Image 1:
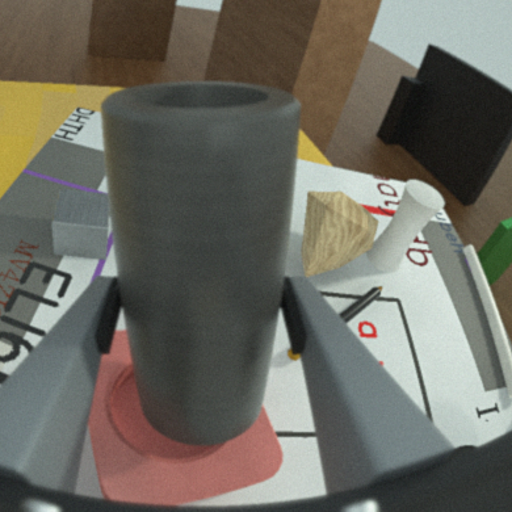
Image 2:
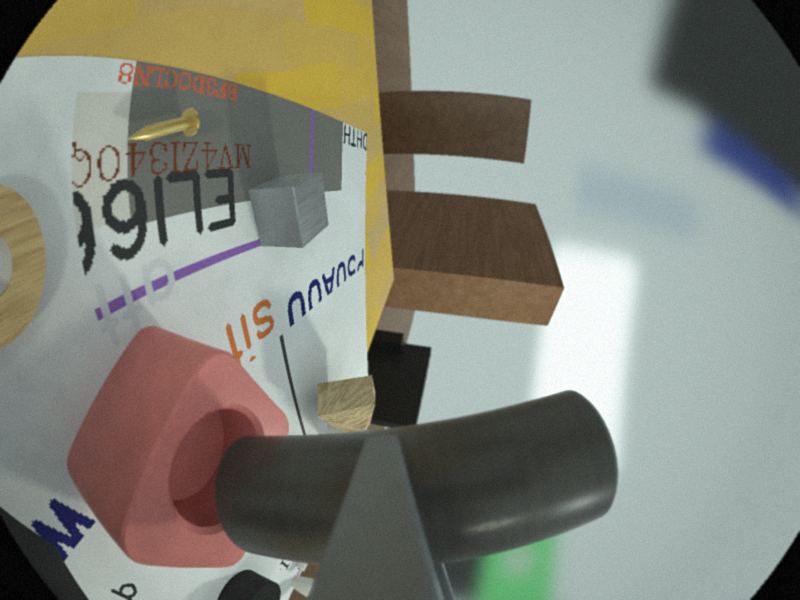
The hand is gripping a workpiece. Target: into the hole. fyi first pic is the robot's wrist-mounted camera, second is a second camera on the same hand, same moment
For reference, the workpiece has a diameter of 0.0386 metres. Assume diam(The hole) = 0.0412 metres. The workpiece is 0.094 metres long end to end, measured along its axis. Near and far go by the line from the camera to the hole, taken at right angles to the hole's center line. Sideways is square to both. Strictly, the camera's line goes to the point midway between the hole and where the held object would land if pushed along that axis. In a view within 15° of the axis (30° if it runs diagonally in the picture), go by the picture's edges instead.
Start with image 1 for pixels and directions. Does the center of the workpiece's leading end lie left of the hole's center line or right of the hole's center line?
right
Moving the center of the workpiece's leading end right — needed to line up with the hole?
no
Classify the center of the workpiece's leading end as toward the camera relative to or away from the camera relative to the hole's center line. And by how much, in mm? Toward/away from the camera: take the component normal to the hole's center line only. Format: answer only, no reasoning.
away, 3.5 mm
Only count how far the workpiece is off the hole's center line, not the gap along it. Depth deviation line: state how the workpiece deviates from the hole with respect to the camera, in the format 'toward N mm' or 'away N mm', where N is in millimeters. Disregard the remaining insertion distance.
away 3.5 mm
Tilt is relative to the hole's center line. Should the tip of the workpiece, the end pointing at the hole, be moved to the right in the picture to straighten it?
No
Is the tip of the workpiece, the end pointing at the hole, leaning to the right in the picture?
Yes
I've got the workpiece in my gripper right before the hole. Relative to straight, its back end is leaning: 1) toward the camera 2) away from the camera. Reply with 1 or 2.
2
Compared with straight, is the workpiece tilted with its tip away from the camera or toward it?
It's tilted with its tip toward the camera.
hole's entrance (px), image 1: (173, 401)
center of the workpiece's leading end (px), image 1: (201, 395)
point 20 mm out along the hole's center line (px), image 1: (183, 382)
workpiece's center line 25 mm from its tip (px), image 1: (201, 346)
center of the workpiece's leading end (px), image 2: (257, 495)
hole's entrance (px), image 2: (225, 473)
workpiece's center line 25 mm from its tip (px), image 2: (332, 500)
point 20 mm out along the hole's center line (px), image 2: (279, 500)
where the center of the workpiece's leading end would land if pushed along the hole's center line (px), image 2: (235, 483)
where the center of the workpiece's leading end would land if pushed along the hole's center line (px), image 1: (195, 403)
